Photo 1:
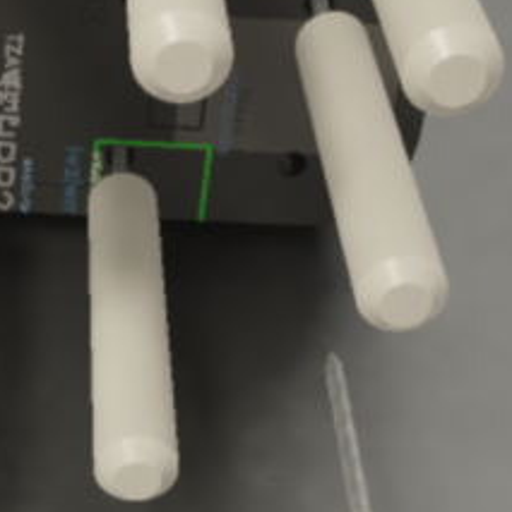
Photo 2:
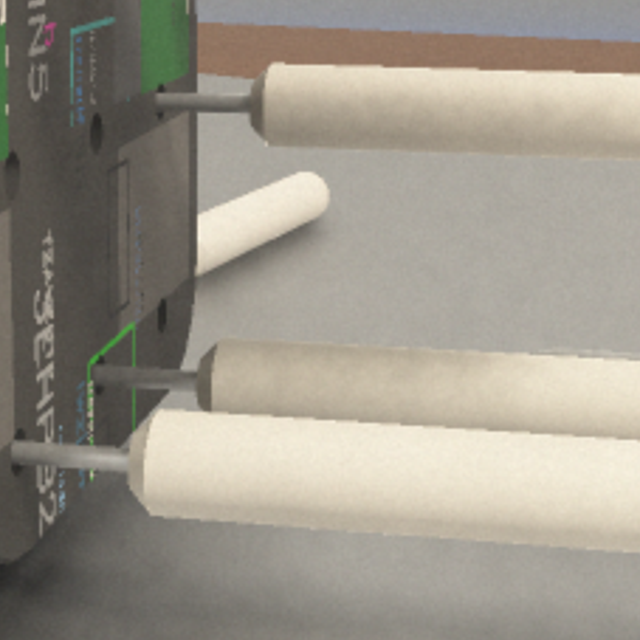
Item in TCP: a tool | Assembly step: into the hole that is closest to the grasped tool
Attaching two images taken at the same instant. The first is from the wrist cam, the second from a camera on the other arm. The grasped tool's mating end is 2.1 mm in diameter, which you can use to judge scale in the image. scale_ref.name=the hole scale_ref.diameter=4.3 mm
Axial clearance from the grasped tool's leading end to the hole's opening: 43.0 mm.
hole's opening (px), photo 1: (292, 164)
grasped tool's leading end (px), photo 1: (330, 351)
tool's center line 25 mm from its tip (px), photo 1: (355, 483)
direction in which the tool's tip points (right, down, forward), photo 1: [0.01, -0.63, 0.77]
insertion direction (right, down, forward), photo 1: [0.00, -0.62, 0.78]
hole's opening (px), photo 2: (162, 315)
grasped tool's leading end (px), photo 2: (529, 354)
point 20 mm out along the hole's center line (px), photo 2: (329, 325)
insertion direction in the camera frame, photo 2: [-0.98, -0.05, 0.18]
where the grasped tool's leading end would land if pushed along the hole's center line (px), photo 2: (163, 333)
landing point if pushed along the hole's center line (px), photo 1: (293, 178)

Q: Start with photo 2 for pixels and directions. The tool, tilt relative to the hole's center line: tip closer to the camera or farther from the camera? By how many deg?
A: Unclear from this view: probably between 11° closer and 27° farther. A closer look or another angle would help.

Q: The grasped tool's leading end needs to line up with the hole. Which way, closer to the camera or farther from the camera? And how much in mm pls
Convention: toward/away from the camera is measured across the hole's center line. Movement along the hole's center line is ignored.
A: closer, 1 mm

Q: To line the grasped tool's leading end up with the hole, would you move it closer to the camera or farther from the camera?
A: closer

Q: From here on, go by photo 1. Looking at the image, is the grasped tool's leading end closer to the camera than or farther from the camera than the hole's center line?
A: farther
